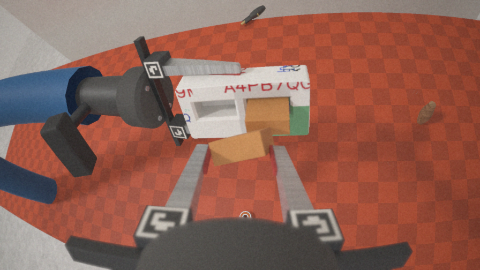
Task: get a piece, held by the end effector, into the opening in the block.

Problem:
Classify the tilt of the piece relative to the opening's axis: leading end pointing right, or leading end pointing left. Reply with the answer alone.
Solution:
Right
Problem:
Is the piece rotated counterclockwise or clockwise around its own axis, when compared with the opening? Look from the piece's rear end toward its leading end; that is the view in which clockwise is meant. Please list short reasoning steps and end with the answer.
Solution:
Across its leading end, its midline runs from (249, 132) to (254, 151)
Matched to the opening, that would run from (251, 131) to (251, 151)
So it's rolled about 13° counterclockwise
So: Counterclockwise
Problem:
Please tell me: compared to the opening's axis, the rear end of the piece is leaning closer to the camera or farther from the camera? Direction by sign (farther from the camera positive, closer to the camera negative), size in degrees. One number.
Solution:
-37
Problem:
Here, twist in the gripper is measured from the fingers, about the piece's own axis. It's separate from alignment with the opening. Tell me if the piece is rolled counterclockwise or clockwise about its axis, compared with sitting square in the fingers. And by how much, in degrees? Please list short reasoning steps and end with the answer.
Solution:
Across its leading end, its midline runs from (249, 132) to (254, 151)
Square in the fingers, that would run from (251, 131) to (251, 151)
So it's rolled about 15° counterclockwise
So: Counterclockwise, 15 degrees
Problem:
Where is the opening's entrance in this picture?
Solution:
(215, 110)
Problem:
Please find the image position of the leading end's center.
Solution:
(251, 141)
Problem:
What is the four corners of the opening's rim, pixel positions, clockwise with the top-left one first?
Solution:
(192, 103), (233, 101), (237, 117), (198, 119)
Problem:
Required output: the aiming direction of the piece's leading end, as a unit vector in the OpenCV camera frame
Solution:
[0.26, -0.08, 0.96]
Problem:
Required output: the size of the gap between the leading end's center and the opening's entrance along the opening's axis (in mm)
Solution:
27.1 mm
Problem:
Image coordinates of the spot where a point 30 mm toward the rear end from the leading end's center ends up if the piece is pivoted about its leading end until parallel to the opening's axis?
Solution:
(247, 177)
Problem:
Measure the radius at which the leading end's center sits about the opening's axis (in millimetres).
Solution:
30.2 mm
